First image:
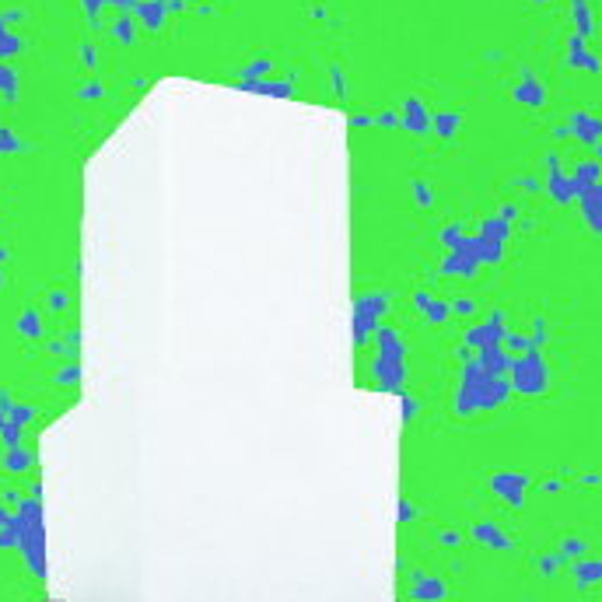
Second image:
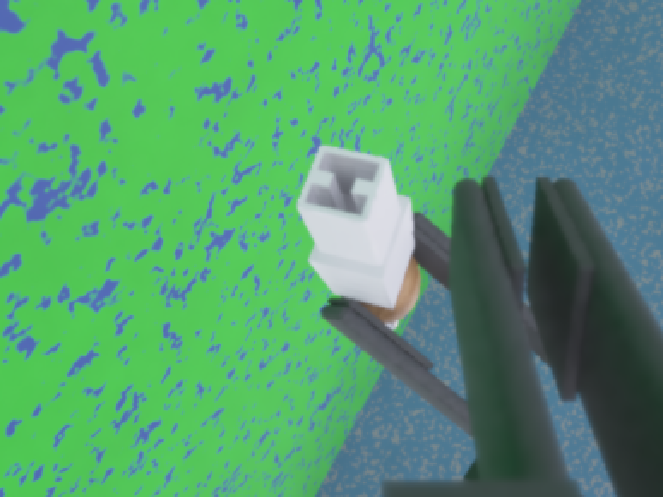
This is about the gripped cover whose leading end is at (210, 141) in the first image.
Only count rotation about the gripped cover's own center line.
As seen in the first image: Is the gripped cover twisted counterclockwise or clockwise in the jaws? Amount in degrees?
clockwise, 18.1°
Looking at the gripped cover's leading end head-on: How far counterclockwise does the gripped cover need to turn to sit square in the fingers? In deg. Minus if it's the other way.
-18.1
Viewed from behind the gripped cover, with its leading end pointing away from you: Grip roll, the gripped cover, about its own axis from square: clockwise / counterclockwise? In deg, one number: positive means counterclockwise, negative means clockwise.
-18.1
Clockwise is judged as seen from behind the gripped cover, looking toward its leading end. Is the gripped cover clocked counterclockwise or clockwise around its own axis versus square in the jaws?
clockwise
